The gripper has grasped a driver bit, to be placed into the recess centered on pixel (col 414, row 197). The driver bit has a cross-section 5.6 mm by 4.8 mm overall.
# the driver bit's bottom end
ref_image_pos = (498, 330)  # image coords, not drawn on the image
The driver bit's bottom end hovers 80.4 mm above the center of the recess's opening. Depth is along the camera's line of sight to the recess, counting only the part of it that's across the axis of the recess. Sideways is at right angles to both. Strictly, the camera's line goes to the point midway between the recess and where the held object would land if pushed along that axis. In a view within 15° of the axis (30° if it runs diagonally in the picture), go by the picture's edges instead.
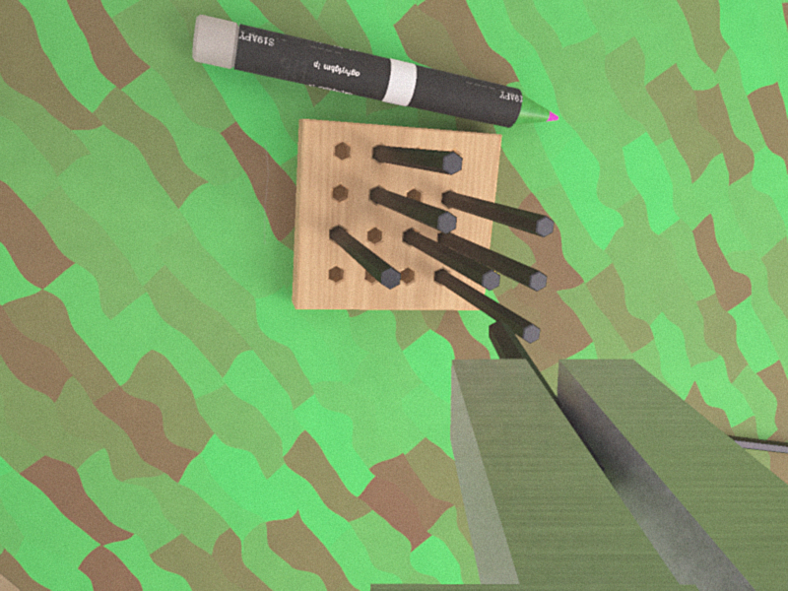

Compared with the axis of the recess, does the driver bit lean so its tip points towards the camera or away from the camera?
away
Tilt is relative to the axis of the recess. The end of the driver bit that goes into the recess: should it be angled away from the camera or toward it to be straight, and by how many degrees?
Toward the camera, 16°
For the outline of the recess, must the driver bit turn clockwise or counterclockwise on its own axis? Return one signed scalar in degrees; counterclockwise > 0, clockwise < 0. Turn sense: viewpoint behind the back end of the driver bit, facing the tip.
-4
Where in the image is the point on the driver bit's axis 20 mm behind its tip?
(511, 353)
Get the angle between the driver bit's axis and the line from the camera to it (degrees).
16 degrees
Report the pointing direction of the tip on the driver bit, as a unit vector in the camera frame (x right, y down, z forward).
[0.03, -0.18, 0.98]
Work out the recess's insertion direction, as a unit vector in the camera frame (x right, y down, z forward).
[-0.25, -0.24, 0.94]
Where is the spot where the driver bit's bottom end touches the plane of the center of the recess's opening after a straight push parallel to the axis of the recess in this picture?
(406, 266)
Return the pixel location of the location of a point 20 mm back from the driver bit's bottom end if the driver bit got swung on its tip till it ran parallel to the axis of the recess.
(537, 357)
